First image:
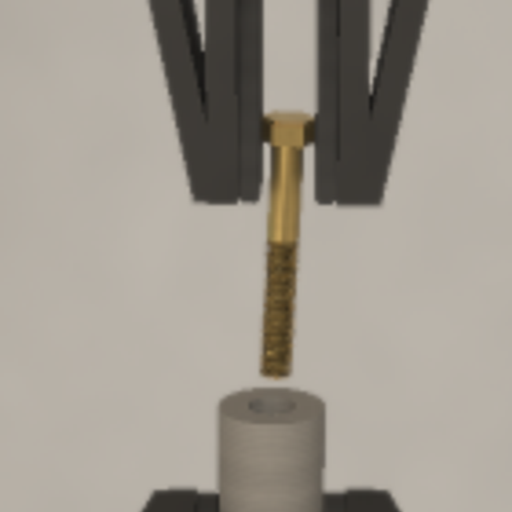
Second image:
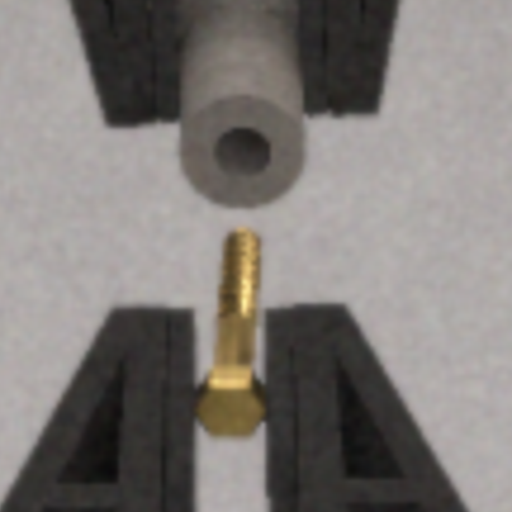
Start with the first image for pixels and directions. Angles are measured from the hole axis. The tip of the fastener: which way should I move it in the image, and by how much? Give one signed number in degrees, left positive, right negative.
-3°
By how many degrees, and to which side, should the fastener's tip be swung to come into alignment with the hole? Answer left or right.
3 degrees, right
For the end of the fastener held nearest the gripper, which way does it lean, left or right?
right
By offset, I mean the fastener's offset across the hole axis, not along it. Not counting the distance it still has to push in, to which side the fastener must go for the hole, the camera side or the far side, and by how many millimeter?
To the camera side, 7.5 mm.
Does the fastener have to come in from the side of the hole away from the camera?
Yes
